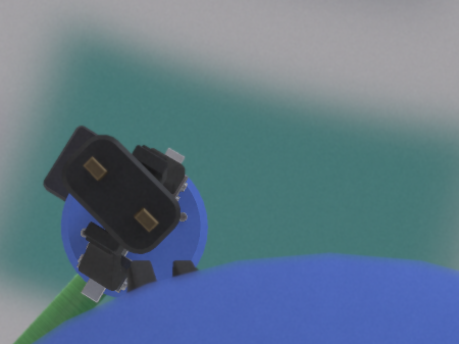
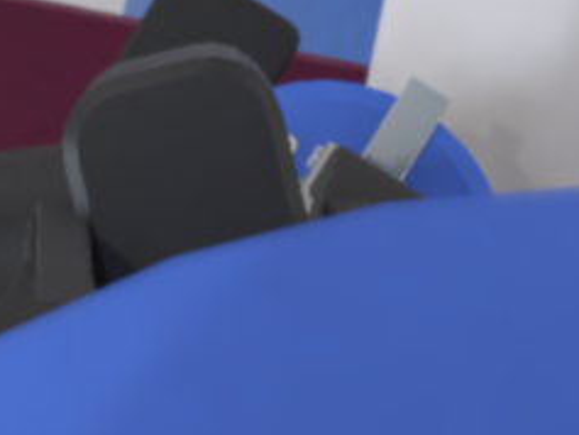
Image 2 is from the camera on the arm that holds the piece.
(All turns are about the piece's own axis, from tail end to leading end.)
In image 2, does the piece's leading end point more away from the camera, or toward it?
Away
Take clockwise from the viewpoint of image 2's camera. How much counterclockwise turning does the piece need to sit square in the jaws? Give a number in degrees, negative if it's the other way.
-14
